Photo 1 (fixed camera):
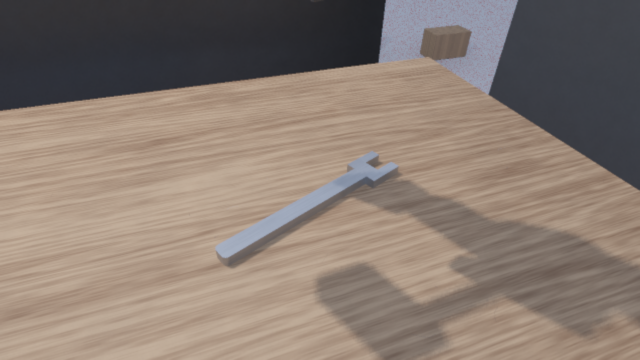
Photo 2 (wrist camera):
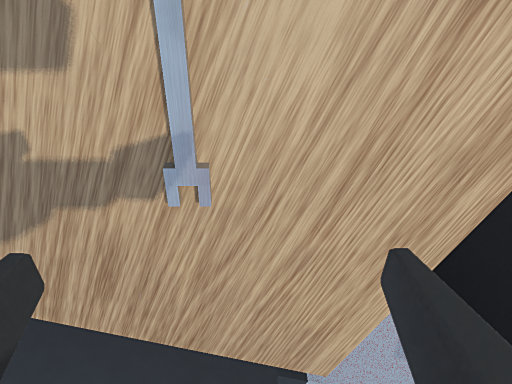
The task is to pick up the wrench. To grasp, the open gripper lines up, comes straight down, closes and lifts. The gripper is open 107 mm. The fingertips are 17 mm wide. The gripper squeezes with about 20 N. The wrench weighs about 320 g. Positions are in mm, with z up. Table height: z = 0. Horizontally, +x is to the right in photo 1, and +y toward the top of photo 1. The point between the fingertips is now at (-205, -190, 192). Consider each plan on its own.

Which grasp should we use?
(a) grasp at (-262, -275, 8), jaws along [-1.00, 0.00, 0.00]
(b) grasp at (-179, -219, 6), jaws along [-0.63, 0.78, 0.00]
(b)

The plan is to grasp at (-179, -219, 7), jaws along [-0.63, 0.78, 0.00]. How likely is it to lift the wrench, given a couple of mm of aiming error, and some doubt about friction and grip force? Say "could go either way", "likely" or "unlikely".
likely

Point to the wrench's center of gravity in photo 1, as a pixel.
(321, 198)
